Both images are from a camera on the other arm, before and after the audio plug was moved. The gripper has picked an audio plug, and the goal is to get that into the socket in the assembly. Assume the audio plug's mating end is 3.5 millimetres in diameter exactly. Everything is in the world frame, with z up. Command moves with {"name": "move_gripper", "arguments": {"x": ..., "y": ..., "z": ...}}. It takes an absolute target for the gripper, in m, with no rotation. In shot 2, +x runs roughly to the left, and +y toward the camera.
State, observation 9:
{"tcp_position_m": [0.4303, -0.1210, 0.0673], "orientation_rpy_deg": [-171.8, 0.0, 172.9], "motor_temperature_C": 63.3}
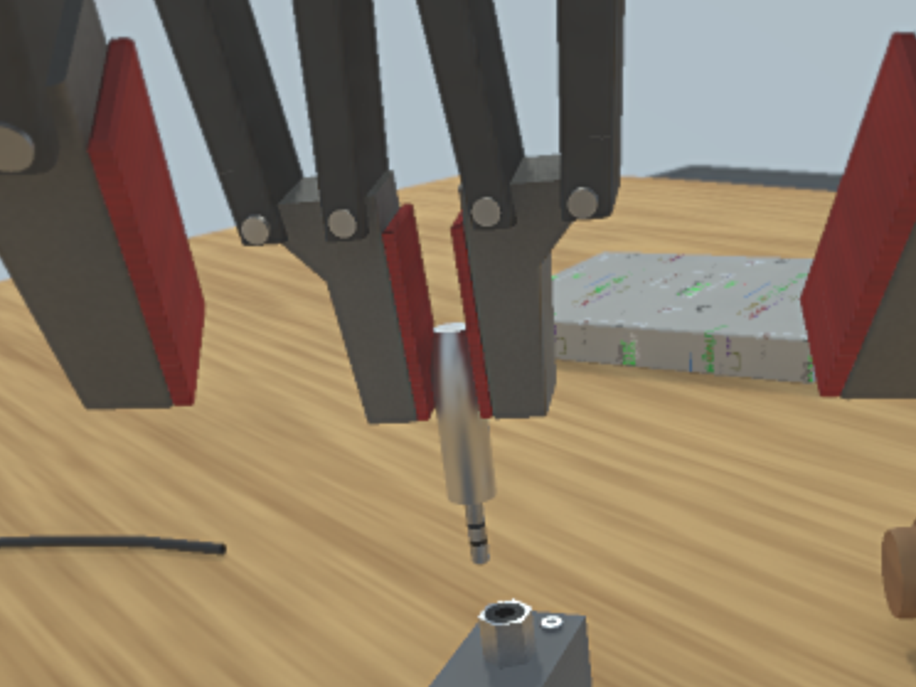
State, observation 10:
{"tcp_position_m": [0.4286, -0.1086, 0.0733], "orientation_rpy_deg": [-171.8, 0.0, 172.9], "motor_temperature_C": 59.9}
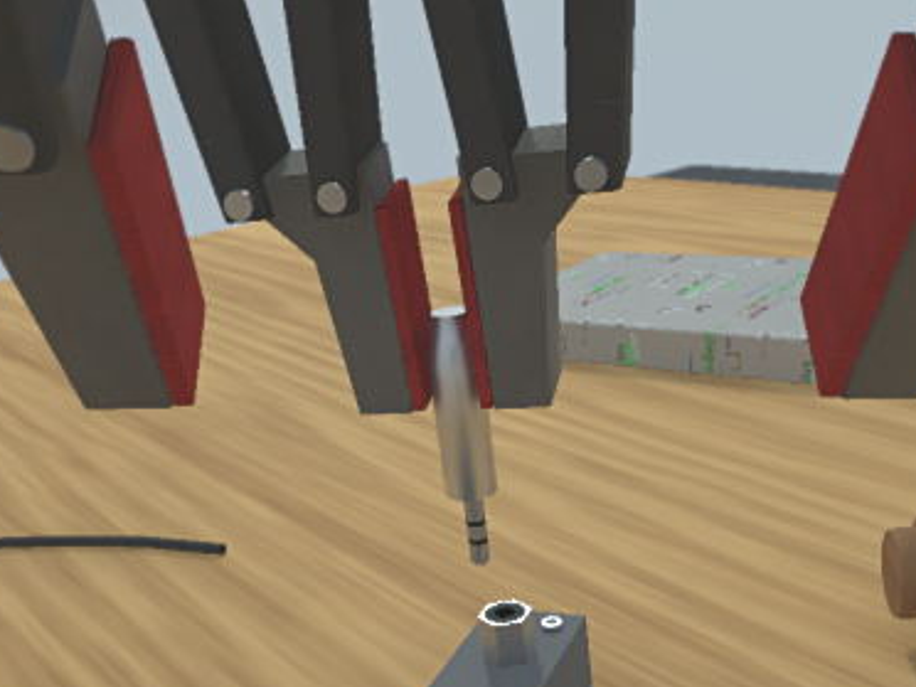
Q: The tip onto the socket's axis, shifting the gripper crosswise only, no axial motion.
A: {"name": "move_gripper", "arguments": {"x": 0.4254, "y": -0.1083, "z": 0.0733}}

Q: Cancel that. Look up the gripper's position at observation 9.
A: [0.4303, -0.1210, 0.0673]

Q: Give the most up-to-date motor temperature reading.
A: 59.9 C

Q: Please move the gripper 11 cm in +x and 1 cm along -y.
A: {"name": "move_gripper", "arguments": {"x": 0.5386, "y": -0.1186, "z": 0.0733}}
